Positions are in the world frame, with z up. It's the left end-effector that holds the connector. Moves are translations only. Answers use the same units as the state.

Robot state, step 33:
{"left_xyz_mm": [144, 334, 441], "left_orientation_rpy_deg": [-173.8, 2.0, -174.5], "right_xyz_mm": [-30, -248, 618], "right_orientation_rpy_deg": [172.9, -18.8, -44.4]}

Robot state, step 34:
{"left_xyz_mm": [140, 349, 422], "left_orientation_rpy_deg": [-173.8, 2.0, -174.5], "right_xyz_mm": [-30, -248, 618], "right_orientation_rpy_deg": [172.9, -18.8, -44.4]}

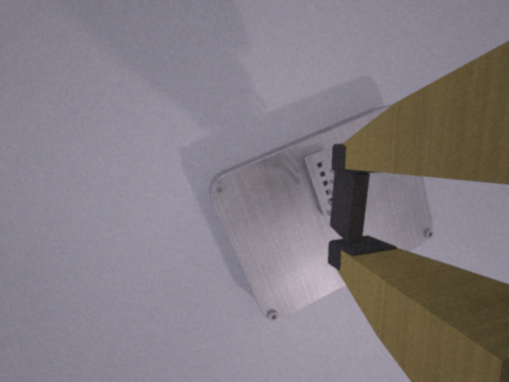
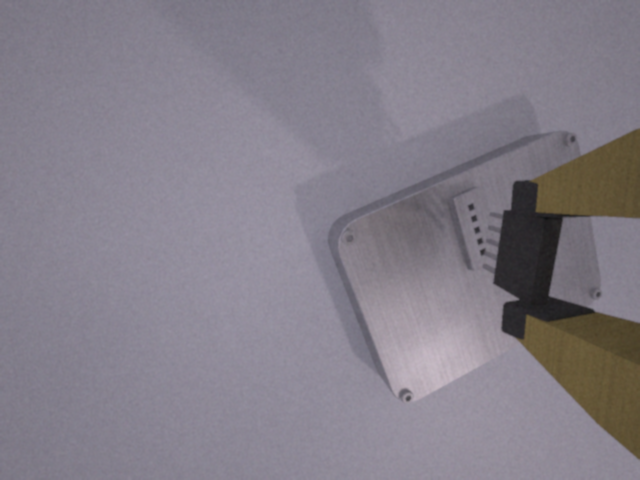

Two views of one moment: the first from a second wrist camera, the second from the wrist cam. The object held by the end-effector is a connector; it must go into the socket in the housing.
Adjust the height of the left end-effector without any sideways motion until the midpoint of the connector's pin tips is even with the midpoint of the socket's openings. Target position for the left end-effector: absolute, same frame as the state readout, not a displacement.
[140, 349, 412]
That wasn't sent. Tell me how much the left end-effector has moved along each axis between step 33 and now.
[-4, 15, -19]
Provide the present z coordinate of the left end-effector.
422 mm
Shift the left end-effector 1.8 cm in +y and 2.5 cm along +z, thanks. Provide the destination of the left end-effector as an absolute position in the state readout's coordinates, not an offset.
[140, 367, 447]
